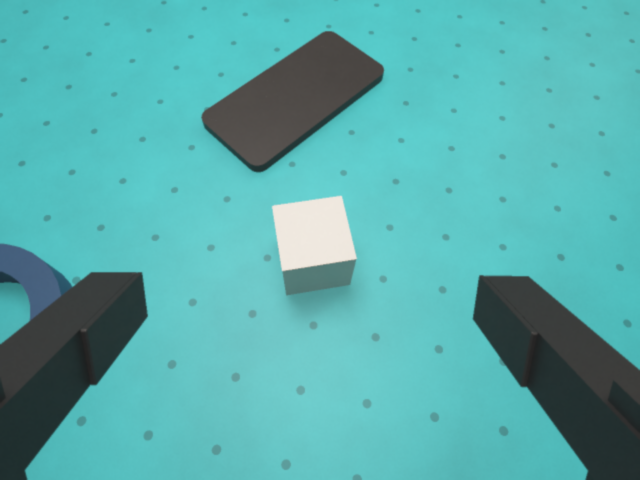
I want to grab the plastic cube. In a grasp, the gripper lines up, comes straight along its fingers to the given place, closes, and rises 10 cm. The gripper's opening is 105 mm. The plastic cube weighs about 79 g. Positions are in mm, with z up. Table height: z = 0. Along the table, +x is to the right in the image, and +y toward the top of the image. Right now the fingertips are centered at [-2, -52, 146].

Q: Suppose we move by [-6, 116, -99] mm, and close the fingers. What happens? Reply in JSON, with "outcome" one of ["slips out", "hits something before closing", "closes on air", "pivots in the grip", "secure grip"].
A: {"outcome": "closes on air"}
